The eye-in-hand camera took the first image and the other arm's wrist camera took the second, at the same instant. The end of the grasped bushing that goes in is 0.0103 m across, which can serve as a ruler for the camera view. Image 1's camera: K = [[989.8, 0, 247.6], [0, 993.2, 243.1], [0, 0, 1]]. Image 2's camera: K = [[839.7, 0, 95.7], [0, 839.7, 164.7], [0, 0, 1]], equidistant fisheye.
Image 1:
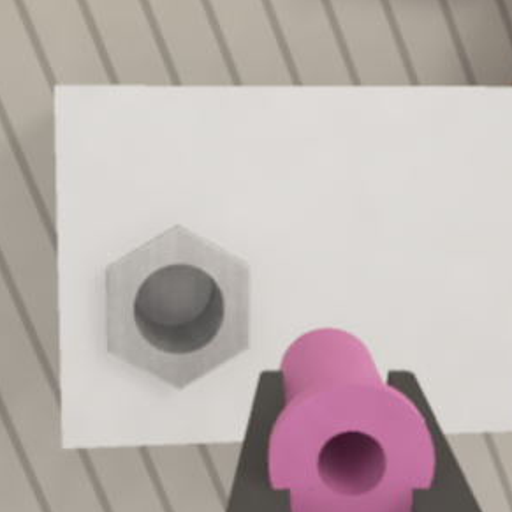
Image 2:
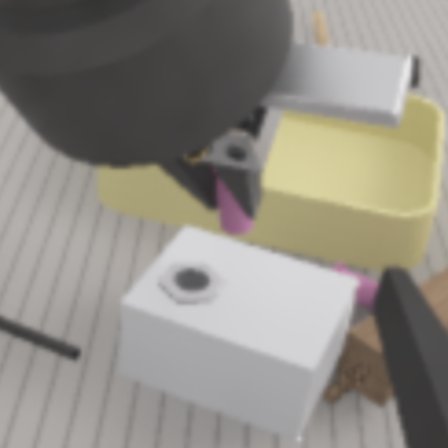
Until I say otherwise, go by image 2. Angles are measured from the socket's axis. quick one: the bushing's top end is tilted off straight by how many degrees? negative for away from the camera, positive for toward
+4°
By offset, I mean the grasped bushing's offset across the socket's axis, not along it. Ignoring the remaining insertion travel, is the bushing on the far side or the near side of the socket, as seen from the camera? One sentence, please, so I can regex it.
It is on the near side.
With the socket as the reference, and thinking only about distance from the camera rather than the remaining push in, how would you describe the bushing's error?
Closer to the camera than the target
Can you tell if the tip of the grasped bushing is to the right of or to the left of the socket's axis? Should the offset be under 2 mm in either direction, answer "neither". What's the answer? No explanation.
right
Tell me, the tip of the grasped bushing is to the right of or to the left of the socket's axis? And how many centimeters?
right, 1.25 cm
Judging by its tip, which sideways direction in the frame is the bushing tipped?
Right
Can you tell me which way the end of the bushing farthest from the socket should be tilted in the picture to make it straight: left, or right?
Right
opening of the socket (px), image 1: (179, 309)
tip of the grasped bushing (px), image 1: (326, 374)
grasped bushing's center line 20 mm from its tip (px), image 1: (347, 449)
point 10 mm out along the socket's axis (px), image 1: (183, 321)
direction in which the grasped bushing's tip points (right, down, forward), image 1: [-0.01, -0.20, 0.98]
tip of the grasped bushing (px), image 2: (236, 224)
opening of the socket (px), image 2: (191, 280)
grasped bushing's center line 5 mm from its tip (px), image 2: (236, 211)
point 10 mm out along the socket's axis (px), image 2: (193, 255)
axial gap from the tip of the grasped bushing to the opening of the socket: 2.90 cm
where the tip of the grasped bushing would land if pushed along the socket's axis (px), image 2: (228, 298)
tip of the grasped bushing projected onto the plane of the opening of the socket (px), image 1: (285, 327)
